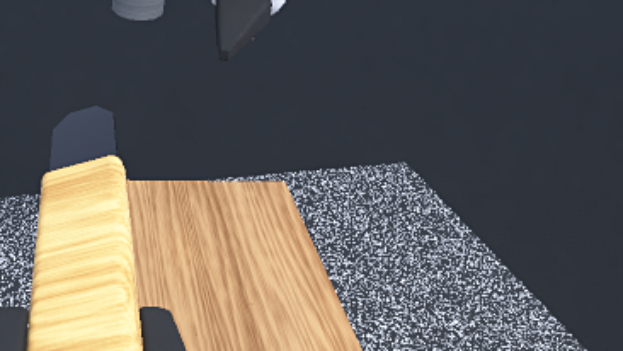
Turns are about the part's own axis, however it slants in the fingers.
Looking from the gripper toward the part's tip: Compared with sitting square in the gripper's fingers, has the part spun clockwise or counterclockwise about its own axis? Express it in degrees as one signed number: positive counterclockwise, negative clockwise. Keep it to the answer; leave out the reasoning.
18
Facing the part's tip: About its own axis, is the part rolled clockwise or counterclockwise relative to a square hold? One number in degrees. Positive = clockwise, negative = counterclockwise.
18
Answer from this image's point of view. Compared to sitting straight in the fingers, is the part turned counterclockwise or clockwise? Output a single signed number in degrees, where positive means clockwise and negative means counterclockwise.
-18
